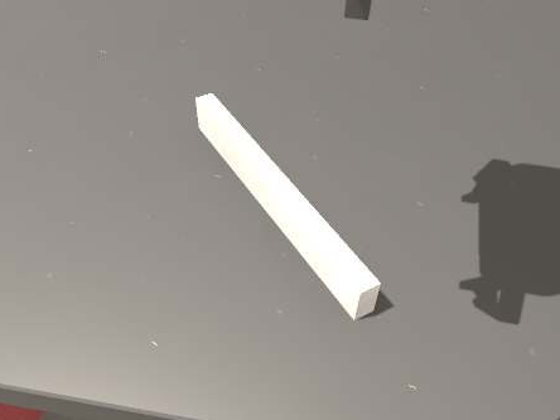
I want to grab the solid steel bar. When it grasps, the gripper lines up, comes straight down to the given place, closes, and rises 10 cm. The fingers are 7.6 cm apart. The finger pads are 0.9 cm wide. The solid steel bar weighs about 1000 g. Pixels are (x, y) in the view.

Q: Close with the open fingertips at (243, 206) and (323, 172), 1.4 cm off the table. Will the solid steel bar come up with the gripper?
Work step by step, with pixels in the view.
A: Way in: clear.
The fingers overlap it by 1.8 cm from their tips.
Width at the pads: 1.6 cm
Once gripped, the pads press on it head-on.
Weight: about 1000 g
Center of mass: (274, 192), 0.1 cm horizontally from the middle of where it's gripped
The pads can hold that.
Answer: Yes
